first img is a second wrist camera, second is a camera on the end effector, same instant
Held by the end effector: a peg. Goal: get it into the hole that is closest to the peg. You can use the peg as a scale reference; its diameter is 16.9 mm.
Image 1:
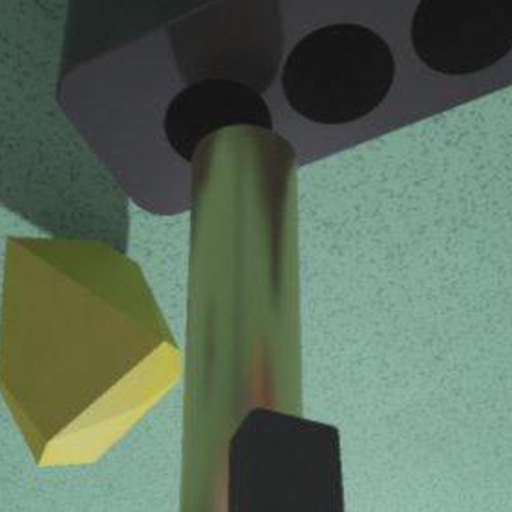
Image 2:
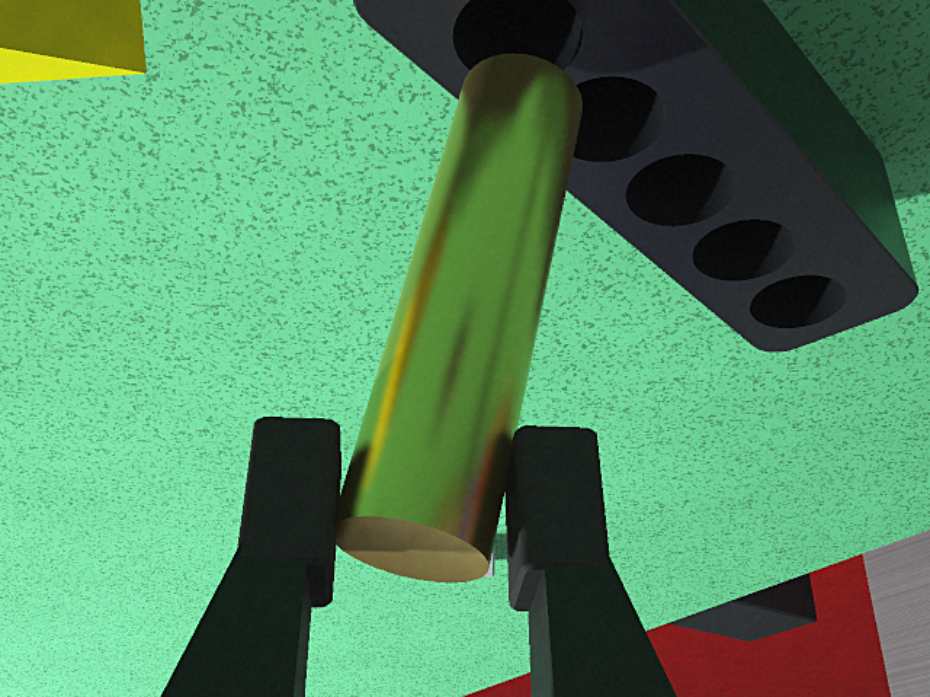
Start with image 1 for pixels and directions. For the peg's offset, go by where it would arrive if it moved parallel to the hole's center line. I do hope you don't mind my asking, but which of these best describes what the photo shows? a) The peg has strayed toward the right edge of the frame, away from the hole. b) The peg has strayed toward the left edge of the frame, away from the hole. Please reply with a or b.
a

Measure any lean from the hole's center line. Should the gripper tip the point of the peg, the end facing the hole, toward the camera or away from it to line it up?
Away from it

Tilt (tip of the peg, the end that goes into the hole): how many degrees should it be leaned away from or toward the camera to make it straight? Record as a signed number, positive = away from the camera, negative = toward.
10°

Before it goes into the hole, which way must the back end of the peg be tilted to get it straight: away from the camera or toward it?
The back end must be tilted 10° toward the camera.

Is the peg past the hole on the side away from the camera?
Yes

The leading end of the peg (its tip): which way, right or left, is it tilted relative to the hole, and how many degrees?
Right, 3°

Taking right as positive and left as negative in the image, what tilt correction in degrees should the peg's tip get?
-3°

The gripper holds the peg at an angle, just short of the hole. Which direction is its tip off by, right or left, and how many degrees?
Right, 3 degrees
